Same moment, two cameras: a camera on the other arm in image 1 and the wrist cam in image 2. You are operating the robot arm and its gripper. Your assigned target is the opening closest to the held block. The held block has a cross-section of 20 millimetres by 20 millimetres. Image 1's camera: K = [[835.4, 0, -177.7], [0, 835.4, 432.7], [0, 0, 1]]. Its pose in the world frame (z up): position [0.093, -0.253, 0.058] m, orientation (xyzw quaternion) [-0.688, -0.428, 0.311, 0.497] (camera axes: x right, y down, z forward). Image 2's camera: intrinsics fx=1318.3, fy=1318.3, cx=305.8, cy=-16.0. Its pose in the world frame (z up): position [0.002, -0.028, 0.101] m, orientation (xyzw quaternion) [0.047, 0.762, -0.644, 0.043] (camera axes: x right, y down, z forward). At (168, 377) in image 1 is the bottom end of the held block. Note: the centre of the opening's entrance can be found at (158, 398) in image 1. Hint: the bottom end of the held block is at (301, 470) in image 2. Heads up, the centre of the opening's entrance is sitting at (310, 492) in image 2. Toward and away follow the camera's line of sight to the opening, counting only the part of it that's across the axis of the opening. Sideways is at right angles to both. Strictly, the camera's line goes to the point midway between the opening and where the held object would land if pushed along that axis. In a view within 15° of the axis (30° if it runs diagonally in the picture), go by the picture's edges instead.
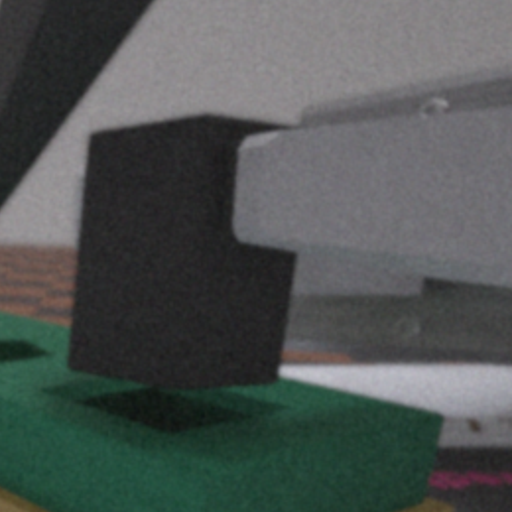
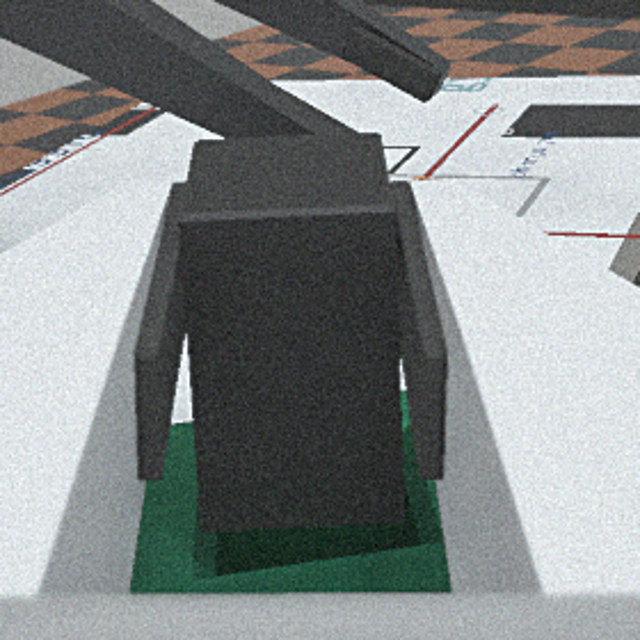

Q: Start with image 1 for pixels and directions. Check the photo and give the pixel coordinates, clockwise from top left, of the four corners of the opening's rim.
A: (54, 390), (151, 374), (269, 406), (168, 427)
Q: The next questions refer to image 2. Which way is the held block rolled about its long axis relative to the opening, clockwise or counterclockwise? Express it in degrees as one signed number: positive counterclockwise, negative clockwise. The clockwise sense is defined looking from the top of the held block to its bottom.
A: -3
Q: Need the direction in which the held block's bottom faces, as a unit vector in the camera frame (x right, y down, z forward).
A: [0.04, 0.97, 0.24]
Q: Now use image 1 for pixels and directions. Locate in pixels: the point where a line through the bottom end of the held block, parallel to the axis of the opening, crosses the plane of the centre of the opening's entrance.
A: (165, 398)
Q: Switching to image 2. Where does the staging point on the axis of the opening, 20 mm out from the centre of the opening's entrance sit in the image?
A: (286, 316)
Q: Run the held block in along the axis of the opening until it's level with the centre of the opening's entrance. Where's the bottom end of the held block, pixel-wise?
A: (305, 497)
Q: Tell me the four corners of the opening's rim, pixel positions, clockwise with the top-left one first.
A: (215, 457), (394, 430), (420, 533), (213, 564)
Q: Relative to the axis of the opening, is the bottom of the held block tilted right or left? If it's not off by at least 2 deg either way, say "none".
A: left
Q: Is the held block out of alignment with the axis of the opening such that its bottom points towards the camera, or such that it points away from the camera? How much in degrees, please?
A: 5 deg away
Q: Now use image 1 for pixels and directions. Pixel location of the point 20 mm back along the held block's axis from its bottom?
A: (185, 234)
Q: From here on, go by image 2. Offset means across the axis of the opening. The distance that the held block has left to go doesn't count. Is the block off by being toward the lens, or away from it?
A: Toward the lens, 1 mm.
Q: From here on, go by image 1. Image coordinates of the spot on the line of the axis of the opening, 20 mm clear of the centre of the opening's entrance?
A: (176, 258)
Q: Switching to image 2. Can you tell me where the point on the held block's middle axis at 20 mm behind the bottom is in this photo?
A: (293, 297)
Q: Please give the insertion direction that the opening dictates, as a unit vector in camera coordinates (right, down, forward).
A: [0.13, 0.98, 0.17]
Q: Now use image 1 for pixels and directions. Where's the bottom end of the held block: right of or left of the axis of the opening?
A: right
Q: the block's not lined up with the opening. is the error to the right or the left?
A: to the right
